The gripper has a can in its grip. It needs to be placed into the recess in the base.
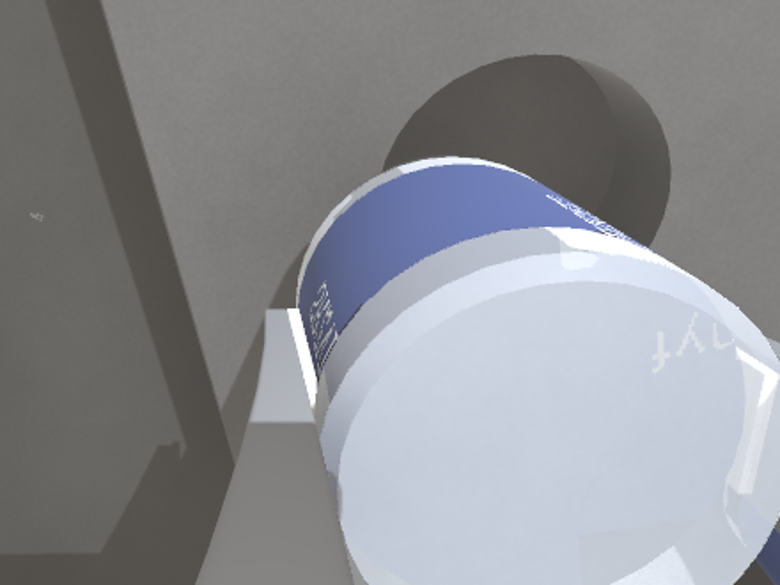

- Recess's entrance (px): (521, 200)
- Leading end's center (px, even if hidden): (439, 296)
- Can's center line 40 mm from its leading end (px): (524, 432)
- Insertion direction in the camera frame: [0.04, -0.37, 0.93]
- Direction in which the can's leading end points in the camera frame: [0.03, -0.28, 0.96]
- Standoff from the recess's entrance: 8.6 mm
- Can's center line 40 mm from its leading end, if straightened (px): (518, 462)
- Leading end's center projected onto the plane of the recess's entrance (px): (428, 273)

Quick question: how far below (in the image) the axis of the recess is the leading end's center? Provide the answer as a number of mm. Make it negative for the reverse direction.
13.4

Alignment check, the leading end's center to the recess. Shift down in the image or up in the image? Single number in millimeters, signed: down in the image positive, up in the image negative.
-13.4

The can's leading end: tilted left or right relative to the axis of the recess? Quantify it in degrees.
0°

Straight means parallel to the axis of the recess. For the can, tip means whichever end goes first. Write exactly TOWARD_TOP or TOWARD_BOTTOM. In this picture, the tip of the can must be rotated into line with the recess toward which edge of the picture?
TOWARD_TOP

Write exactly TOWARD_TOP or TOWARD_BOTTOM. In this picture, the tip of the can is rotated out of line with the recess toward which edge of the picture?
TOWARD_BOTTOM
